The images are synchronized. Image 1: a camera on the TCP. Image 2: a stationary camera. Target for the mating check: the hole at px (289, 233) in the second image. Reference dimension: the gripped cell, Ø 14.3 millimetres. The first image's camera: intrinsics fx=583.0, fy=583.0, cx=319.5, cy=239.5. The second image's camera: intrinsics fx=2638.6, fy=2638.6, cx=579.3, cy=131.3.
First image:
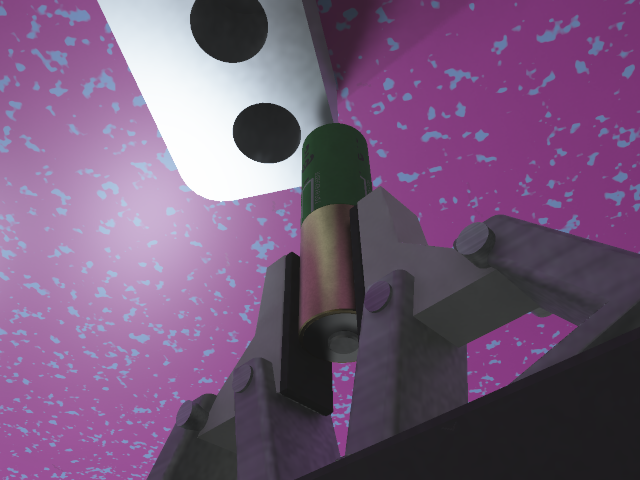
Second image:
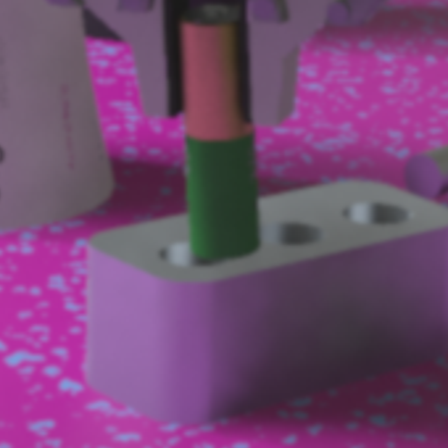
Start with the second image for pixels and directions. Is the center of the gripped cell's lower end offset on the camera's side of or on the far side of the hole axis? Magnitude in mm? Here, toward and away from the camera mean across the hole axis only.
camera's side, 29.9 mm
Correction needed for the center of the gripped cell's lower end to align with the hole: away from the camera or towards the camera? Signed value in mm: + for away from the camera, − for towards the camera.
29.9
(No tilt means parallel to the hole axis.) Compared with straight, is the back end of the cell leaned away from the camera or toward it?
Toward the camera
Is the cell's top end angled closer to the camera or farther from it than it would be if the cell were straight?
It's angled closer to the camera.
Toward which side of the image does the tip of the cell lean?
Right
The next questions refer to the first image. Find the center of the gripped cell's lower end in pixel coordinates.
(334, 149)
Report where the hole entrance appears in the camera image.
(229, 25)
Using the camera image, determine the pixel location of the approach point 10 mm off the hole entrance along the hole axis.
(222, 44)
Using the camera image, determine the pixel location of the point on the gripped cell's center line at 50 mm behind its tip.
(343, 339)
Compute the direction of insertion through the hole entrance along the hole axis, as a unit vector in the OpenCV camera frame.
[0.00, -0.64, 0.77]
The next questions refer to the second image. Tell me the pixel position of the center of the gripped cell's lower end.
(225, 248)
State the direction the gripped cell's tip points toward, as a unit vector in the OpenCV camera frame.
[0.00, 0.95, 0.33]
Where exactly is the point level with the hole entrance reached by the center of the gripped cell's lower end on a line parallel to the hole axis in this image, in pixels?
(224, 277)
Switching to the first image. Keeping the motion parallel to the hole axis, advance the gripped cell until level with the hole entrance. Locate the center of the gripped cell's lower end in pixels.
(334, 135)
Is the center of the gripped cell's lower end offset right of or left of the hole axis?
right
